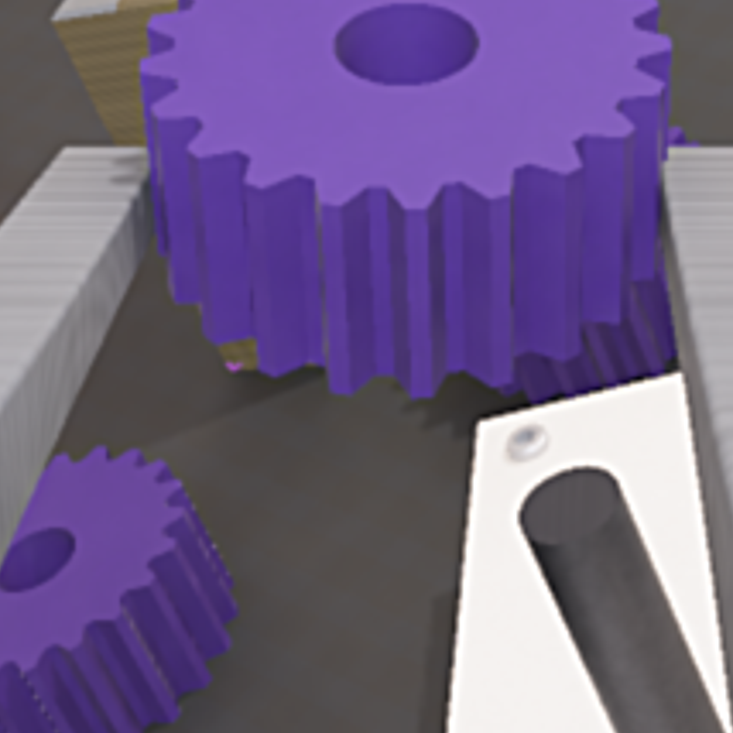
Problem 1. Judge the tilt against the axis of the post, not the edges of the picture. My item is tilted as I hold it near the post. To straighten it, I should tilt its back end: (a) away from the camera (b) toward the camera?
a

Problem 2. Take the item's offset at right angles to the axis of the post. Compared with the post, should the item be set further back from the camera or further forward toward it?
Further back

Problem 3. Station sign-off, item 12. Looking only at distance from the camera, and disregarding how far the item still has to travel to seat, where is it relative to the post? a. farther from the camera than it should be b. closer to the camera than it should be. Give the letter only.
b

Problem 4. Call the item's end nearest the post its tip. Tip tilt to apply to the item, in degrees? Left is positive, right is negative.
-17.3°

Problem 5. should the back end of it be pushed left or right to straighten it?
left

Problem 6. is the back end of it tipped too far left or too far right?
right

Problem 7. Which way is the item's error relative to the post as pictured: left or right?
Left

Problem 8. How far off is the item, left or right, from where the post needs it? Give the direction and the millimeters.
1.9 mm left

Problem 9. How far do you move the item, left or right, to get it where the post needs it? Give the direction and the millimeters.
1.9 mm right
